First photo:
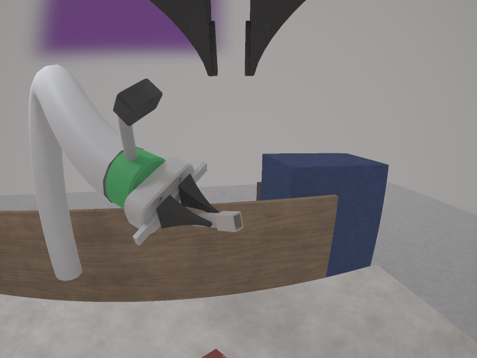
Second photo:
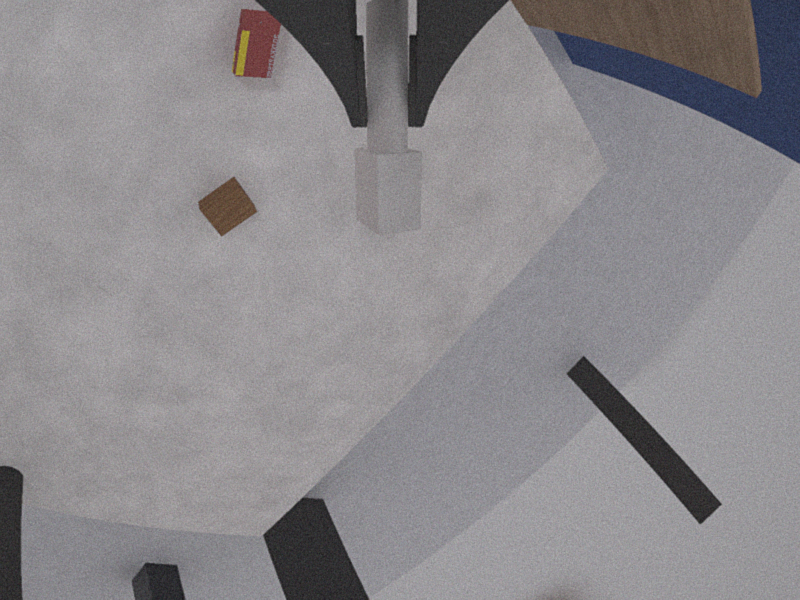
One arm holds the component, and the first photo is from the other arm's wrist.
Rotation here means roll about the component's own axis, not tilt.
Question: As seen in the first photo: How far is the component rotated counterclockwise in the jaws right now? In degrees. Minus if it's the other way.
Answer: -26.6
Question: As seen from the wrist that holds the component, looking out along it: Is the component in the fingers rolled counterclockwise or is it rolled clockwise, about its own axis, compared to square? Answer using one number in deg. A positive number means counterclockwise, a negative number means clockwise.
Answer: +26.6
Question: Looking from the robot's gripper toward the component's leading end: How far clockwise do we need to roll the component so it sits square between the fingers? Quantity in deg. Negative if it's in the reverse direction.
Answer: +26.6
